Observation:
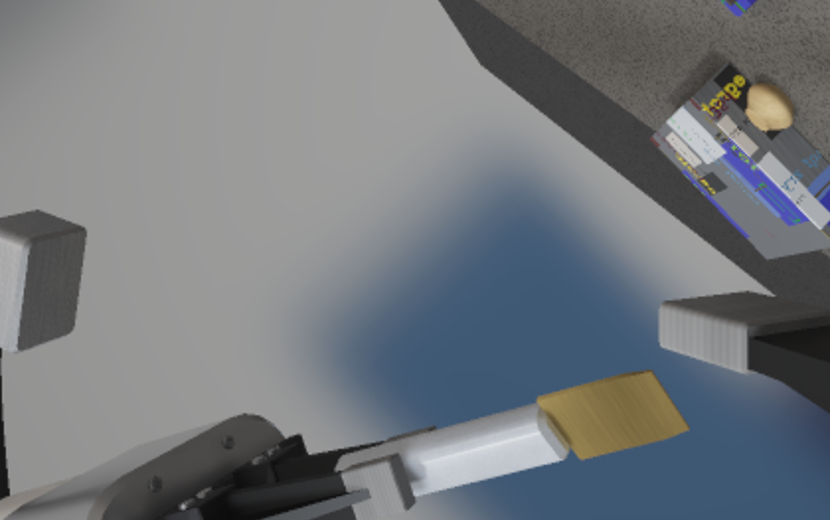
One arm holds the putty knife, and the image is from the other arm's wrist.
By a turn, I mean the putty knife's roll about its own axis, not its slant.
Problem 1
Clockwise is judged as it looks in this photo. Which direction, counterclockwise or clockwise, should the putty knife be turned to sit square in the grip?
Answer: clockwise
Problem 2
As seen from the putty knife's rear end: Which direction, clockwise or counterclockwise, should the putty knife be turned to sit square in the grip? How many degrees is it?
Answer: counterclockwise, 28.7°
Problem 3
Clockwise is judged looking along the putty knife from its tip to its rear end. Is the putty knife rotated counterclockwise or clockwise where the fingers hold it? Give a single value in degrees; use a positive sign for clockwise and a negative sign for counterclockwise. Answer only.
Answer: -28.7
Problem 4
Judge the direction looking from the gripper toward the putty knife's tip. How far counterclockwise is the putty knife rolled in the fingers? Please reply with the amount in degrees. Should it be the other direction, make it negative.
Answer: -28.7
